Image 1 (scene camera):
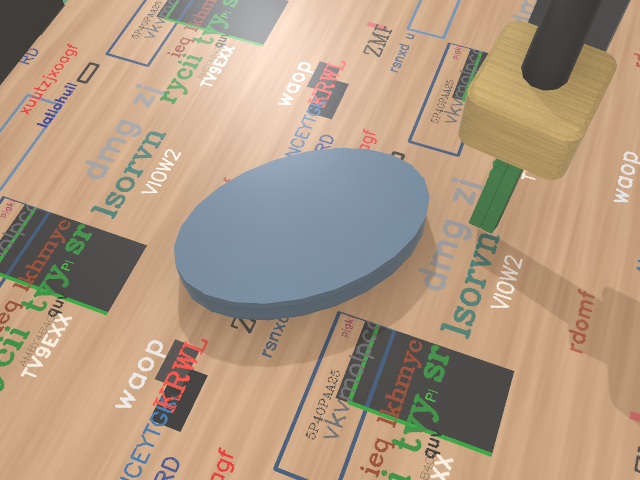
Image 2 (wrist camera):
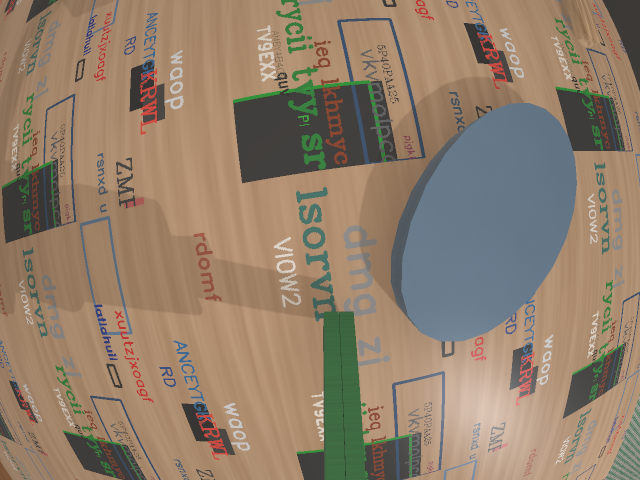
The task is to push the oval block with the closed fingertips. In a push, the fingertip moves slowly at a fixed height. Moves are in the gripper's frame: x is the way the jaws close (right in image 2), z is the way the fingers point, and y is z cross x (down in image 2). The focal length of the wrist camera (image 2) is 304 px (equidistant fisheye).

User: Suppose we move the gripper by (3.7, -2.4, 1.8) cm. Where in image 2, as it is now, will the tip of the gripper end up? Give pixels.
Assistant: (424, 251)

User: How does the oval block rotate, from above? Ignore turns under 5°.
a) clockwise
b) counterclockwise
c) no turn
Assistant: c
